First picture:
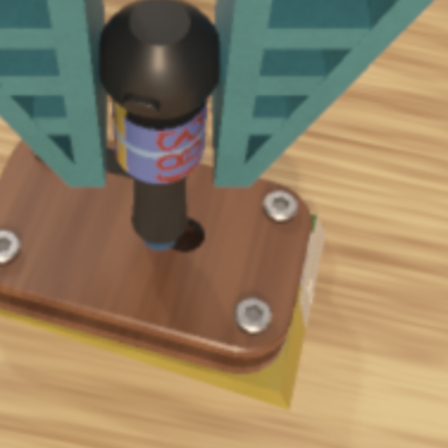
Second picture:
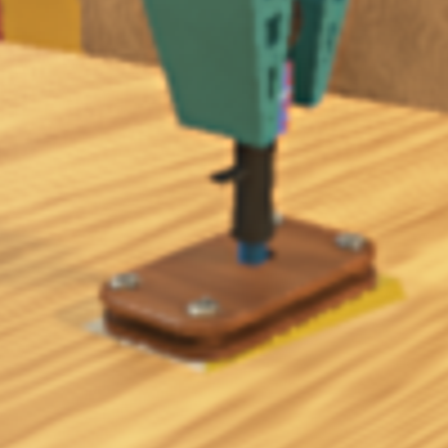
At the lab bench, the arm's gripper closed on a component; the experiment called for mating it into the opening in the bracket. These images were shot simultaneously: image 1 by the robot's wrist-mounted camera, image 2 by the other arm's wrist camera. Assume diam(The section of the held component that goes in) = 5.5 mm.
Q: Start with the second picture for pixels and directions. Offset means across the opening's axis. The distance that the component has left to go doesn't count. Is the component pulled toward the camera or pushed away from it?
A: pulled

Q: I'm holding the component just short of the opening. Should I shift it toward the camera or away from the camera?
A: I should shift it away from the camera.

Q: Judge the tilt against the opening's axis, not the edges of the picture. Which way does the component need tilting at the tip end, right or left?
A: Right

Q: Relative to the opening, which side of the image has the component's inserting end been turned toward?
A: Left

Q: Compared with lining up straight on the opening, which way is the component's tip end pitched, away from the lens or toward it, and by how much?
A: Away from the lens, 7°

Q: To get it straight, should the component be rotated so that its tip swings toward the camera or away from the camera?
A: Toward the camera

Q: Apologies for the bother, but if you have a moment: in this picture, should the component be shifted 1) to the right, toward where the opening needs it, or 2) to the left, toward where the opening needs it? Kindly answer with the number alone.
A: 1

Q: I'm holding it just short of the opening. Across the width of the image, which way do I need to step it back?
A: To the right.
